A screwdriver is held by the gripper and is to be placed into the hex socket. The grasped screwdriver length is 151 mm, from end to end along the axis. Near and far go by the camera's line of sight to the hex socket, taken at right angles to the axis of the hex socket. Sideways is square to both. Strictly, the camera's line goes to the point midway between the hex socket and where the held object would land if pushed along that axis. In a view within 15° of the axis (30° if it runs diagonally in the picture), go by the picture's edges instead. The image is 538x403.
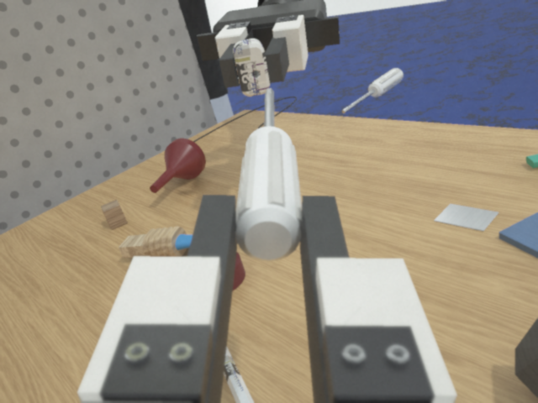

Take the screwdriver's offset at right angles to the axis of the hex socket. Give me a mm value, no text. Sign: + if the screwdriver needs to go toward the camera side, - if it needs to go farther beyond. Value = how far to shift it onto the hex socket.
-2

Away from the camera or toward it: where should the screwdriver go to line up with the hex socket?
Away from it

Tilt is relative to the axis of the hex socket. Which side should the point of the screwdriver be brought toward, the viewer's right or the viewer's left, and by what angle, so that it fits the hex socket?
The viewer's left, 6.9°

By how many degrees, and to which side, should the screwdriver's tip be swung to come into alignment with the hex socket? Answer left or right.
6.9 degrees, left

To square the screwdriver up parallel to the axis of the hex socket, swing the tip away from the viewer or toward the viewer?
toward

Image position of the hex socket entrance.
(255, 74)

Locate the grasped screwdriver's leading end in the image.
(269, 91)

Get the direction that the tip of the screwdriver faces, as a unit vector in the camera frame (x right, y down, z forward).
[0.00, -0.51, 0.86]

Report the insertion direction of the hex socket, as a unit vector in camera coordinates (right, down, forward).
[-0.13, -0.51, 0.85]

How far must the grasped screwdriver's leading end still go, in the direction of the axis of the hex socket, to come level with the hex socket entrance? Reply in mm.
48 mm

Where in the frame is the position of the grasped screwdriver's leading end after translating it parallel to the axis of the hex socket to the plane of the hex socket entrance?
(260, 69)
